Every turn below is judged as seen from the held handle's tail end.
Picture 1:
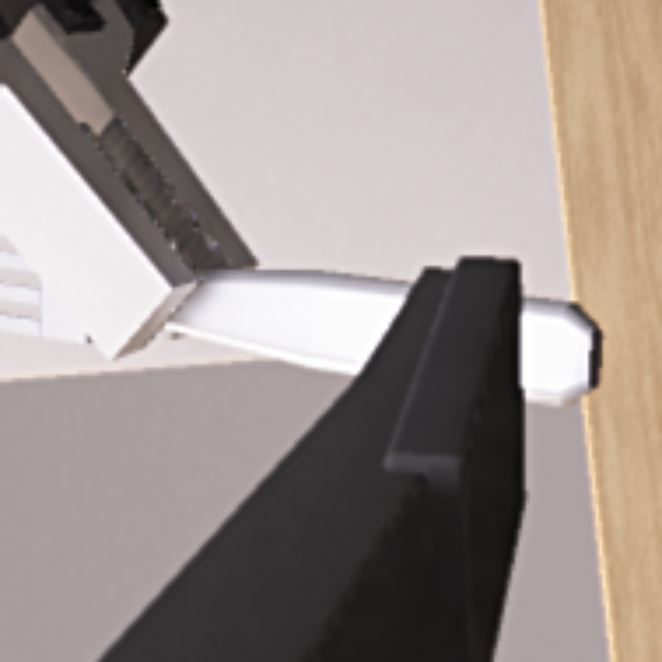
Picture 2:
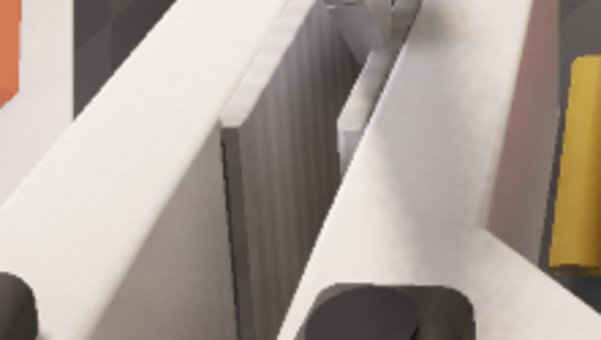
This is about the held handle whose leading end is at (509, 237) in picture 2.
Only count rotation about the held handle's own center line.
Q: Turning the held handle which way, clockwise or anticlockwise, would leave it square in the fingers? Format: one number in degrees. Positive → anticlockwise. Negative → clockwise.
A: -11

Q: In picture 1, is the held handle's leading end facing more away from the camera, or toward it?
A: toward

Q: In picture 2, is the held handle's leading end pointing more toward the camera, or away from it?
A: away
